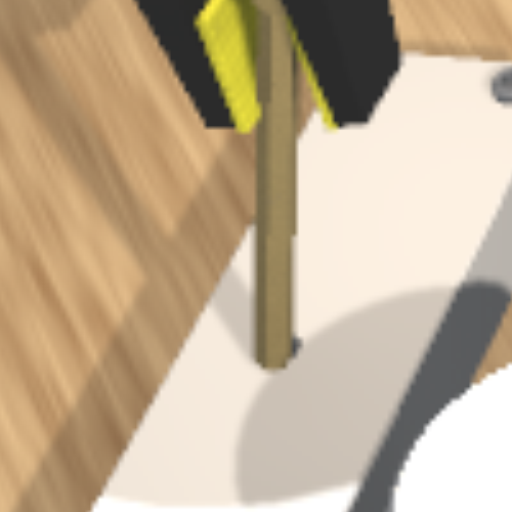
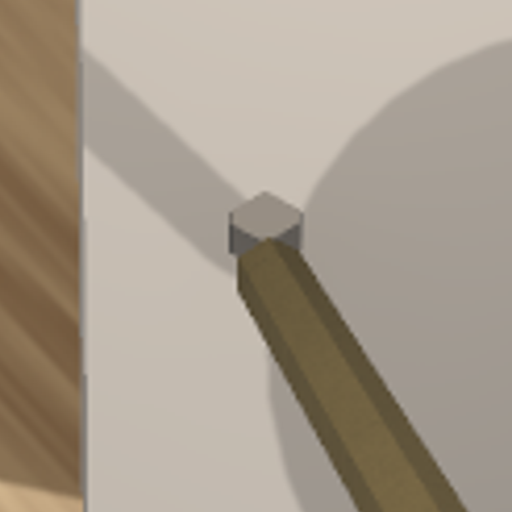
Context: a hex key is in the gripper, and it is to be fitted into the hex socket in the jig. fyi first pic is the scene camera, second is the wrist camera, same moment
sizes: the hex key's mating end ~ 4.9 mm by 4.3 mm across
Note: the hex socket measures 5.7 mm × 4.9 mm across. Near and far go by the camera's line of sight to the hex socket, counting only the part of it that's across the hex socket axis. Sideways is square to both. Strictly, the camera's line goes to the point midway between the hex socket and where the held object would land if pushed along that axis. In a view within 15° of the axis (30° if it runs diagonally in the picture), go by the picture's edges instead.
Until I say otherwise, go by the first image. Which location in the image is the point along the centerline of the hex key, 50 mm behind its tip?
(277, 103)
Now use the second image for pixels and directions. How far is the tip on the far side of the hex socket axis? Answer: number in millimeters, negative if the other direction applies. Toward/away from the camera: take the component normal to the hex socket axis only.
2.3
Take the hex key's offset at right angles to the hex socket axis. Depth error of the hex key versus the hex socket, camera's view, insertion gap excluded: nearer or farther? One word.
farther
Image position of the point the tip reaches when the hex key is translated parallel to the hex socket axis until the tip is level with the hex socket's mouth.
(267, 265)
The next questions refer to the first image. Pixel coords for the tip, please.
(272, 357)
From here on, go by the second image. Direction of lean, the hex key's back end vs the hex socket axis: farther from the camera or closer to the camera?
Farther
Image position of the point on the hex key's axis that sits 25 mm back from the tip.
(381, 460)
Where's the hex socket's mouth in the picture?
(265, 231)
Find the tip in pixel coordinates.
(267, 269)
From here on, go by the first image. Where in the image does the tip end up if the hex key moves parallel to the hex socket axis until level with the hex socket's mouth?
(273, 361)
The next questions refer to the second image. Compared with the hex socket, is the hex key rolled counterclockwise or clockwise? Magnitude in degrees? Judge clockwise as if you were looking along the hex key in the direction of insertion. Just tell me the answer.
0 degrees
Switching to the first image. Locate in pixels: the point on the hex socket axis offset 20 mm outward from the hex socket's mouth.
(248, 230)
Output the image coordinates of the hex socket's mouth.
(280, 347)
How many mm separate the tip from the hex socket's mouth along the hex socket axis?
0.7 mm
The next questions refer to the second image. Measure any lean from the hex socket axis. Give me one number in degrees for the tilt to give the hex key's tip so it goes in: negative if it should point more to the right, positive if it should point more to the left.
-15°
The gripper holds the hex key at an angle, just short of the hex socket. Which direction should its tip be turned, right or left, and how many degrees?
Right, 15 degrees
